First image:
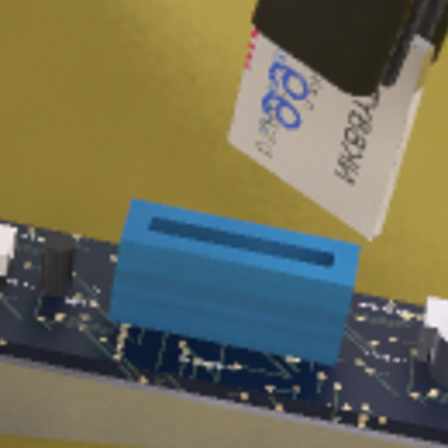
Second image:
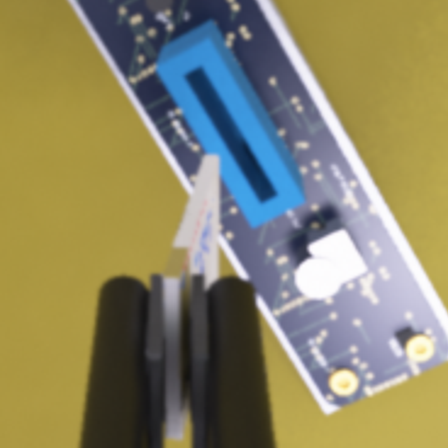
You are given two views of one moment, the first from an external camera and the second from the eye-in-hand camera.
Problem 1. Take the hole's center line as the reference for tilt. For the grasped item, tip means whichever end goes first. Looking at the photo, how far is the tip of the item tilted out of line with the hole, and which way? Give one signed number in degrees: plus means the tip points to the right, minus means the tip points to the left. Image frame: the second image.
6°

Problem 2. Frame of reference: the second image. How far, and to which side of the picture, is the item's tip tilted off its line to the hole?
6° to the right

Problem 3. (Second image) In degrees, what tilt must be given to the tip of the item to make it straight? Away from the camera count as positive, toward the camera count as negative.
+6°

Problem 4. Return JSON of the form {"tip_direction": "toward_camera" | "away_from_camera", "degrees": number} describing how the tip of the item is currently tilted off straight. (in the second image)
{"tip_direction": "toward_camera", "degrees": 6}

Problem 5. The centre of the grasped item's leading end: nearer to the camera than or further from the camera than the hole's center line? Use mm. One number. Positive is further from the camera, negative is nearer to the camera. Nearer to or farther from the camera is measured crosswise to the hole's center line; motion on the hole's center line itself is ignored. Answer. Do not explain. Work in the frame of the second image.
9.2

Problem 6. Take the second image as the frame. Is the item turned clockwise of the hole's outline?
Yes.

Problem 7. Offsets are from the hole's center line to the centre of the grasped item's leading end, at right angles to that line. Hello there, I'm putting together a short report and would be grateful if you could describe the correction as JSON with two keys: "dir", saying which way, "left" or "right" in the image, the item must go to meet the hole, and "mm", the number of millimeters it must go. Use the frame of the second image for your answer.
{"dir": "right", "mm": 2.1}

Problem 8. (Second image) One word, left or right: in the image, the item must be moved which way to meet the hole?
right
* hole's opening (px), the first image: x=241, y=242
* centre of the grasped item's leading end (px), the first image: x=303, y=188
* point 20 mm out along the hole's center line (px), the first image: x=265, y=118
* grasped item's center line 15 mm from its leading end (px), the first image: x=325, y=102
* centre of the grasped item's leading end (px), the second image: x=211, y=226
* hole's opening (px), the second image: x=231, y=136
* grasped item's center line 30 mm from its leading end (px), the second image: x=175, y=351
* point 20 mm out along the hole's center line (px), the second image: x=229, y=182
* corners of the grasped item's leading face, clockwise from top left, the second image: x=205, y=154, x=219, y=155, x=218, y=294, x=204, y=293
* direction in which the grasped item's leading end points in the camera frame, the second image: [0.18, -0.40, 0.90]
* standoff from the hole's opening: 15.2 mm
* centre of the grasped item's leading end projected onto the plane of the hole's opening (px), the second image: x=215, y=187
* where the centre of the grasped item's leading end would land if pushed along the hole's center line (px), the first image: x=283, y=280
